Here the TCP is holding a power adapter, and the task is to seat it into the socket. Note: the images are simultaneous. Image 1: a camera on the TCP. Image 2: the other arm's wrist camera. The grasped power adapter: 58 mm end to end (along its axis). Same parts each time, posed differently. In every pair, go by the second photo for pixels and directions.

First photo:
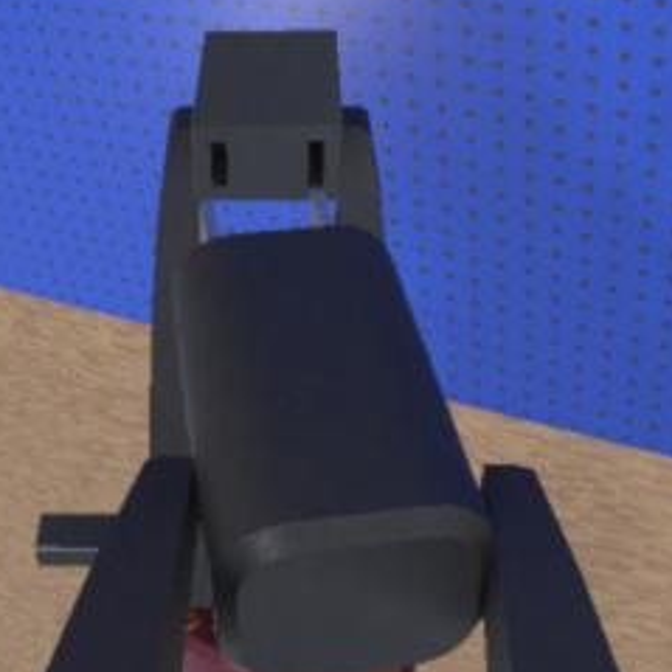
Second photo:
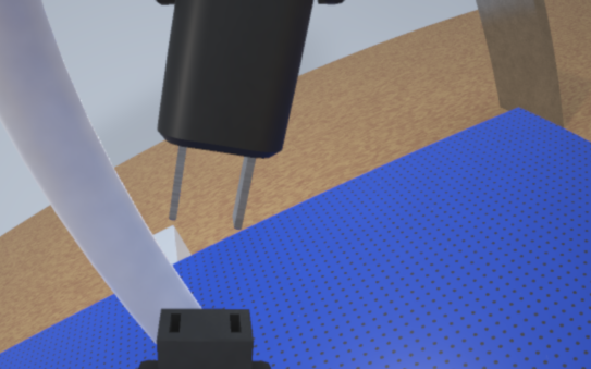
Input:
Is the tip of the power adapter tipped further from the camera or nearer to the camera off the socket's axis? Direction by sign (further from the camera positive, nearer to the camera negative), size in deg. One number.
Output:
0
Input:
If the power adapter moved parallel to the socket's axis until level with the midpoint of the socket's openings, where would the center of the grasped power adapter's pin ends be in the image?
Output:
(204, 309)

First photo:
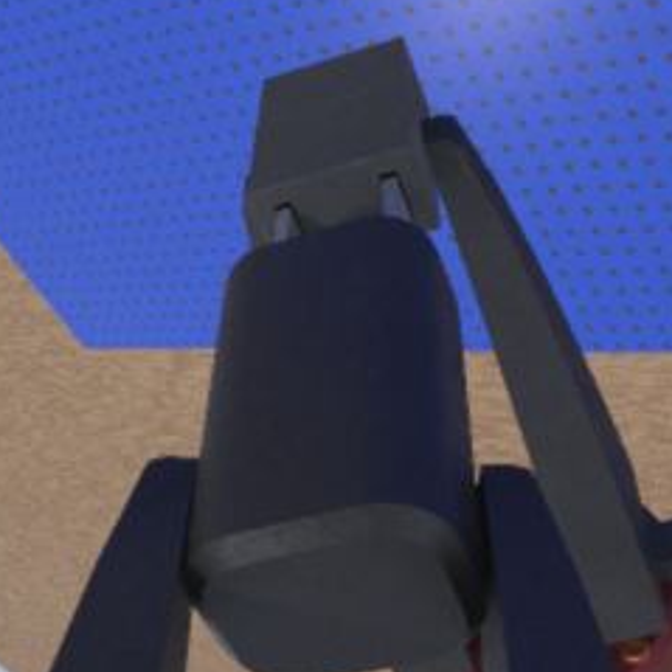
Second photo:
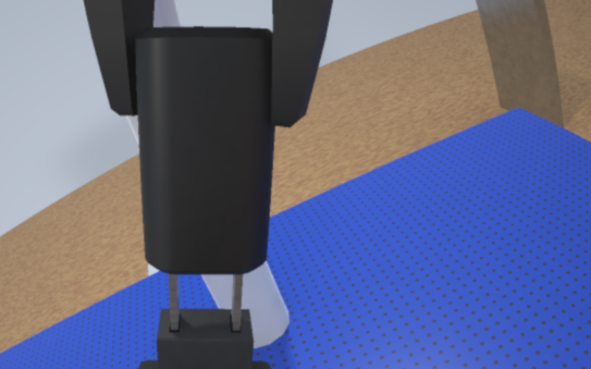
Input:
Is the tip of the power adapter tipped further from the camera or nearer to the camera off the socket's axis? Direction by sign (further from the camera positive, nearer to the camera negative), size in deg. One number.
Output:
0
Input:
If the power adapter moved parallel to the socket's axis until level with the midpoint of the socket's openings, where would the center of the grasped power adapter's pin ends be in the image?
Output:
(205, 323)

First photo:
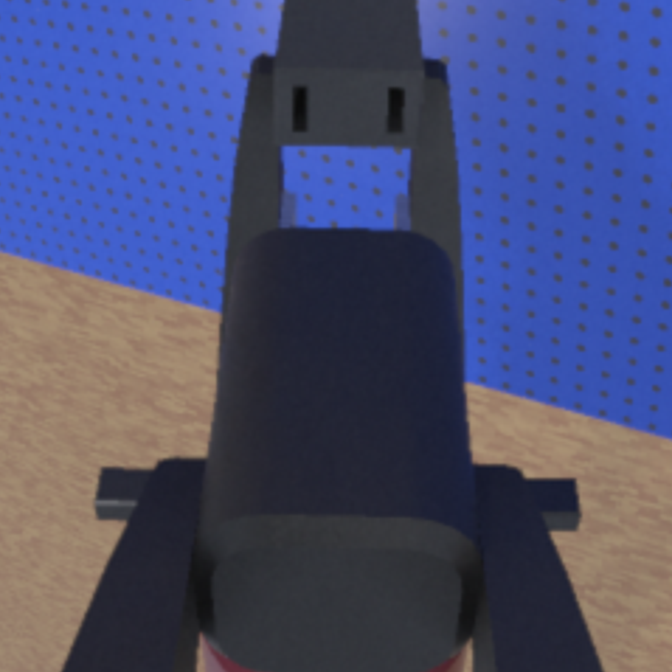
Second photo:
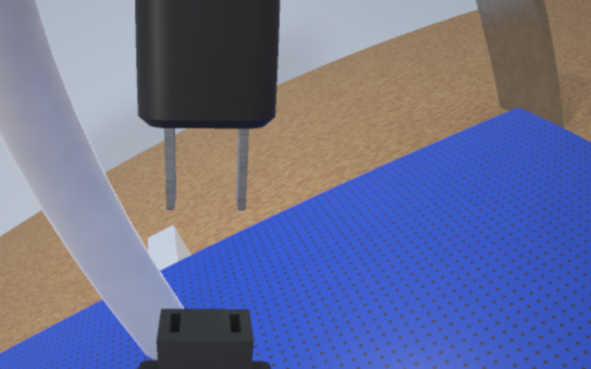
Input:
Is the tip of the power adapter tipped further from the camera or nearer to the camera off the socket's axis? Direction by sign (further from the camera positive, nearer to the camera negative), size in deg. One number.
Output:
0
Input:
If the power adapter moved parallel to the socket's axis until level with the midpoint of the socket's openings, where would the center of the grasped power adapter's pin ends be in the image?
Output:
(205, 322)
